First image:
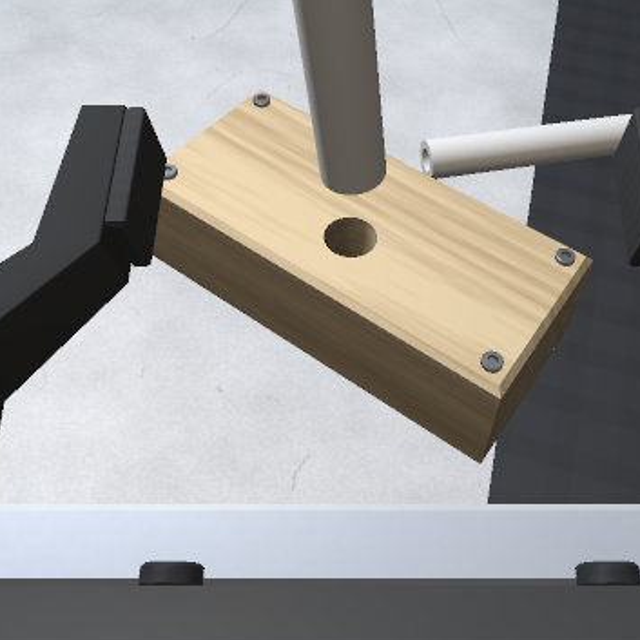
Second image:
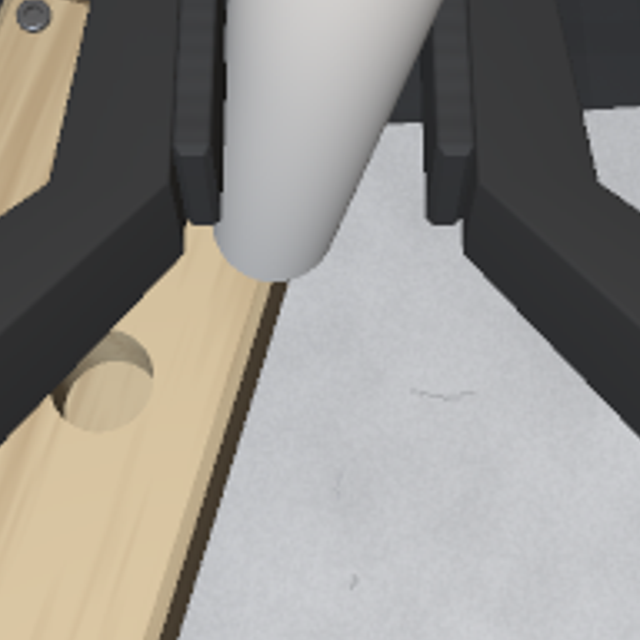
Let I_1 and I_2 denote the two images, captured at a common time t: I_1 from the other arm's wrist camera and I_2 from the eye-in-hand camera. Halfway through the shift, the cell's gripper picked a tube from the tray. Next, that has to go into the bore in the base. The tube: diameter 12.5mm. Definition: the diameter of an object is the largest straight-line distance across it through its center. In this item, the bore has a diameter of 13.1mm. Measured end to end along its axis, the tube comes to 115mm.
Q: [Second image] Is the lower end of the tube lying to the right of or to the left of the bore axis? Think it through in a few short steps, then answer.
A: Tip at [274, 220], bore at [101, 379]
Gap along the axis ≈ 43.2 mm
Pushed straight in, it lands at [273, 333]
Its miss has a component of 169.8 px right
Scale that way ≈ 7.97 px/mm
Offset = 169.8 / 7.97 = 21.3 mm
Answer: Right
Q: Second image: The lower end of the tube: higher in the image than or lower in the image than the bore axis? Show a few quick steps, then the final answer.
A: Tip at [274, 220], bore at [101, 379]
Gap along the axis ≈ 43.2 mm
Pushed straight in, it lands at [273, 333]
Its miss has a component of 47.6 px toward the top of the picture
Scale that way ≈ 7.83 px/mm
Offset = 47.6 / 7.83 = 6.1 mm
Answer: Higher
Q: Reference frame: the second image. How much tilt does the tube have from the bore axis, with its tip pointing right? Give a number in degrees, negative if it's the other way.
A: -3
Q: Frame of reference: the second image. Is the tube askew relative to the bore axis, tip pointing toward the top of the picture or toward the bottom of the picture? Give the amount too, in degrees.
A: Up, 7°
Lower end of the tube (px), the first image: [353, 171]
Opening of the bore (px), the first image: [350, 236]
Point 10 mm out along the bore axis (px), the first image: [352, 208]
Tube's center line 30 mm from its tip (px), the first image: [337, 40]
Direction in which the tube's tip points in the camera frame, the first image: [0.06, 0.71, 0.70]
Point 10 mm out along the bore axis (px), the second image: [93, 359]
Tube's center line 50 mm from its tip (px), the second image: [312, 70]
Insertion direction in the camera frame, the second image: [-0.03, 0.43, 0.90]
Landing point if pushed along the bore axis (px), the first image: [344, 310]
